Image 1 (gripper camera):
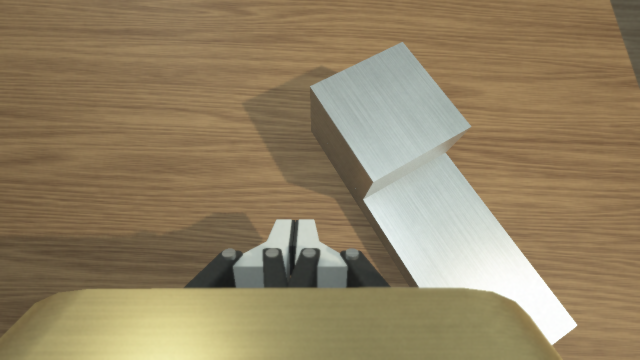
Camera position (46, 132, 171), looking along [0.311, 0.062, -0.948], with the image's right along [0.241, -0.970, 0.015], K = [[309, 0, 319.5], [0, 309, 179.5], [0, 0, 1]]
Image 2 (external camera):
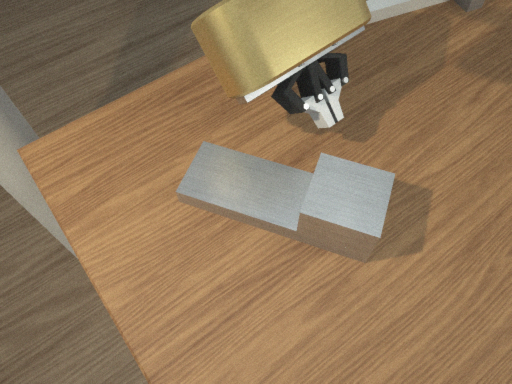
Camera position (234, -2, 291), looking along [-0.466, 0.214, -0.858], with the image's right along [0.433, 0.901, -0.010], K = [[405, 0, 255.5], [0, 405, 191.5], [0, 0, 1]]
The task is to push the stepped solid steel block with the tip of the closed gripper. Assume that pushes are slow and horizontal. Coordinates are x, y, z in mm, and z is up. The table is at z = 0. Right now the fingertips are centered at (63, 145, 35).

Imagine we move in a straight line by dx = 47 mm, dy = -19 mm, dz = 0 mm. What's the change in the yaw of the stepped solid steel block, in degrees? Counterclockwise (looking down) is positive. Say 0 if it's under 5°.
-12

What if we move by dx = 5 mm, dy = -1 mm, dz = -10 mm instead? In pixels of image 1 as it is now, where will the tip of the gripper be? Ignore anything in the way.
(301, 229)

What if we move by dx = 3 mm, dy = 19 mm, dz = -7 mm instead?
(258, 220)

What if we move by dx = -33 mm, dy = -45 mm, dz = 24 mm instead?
(398, 357)

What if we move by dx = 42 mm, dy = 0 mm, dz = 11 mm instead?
(319, 138)

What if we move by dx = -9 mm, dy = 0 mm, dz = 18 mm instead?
(286, 250)
